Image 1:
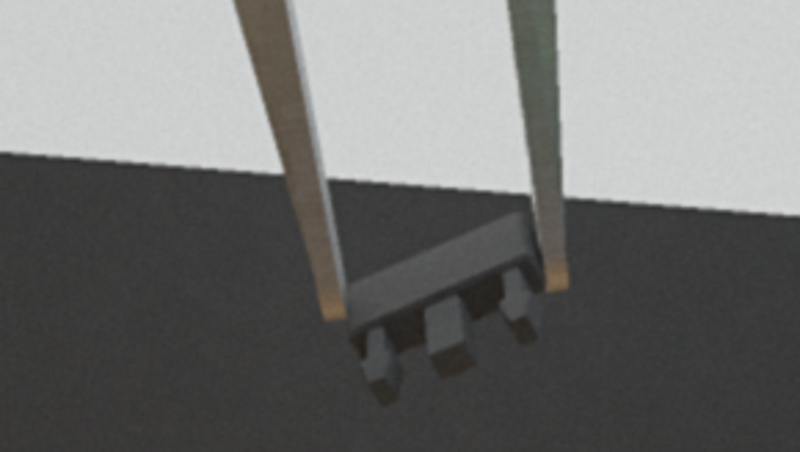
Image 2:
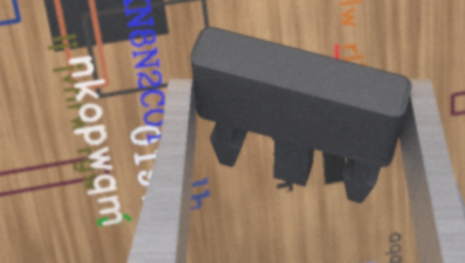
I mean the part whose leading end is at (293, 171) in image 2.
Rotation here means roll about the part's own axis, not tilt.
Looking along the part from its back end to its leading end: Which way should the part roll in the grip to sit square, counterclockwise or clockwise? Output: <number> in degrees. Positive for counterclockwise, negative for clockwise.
17
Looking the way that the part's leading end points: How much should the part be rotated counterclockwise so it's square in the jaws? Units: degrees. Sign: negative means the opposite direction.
17
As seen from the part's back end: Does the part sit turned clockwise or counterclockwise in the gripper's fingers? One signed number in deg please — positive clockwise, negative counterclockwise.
17
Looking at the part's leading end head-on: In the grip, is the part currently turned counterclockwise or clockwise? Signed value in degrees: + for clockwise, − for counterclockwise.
-17
